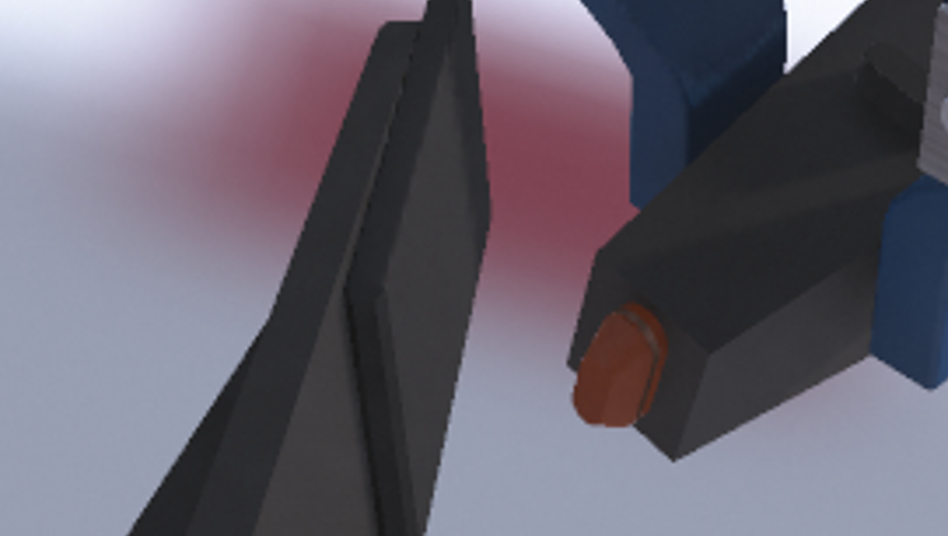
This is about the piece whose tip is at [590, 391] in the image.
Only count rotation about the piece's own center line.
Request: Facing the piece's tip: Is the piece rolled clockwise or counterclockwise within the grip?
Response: Clockwise
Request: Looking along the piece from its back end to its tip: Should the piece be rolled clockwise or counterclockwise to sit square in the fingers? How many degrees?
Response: 12.9° clockwise
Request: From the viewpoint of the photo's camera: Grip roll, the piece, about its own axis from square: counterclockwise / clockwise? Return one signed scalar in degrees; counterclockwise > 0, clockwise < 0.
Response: -12.9
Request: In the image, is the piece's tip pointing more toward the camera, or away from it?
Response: Toward
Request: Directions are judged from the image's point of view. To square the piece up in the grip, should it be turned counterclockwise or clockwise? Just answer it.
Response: Counterclockwise
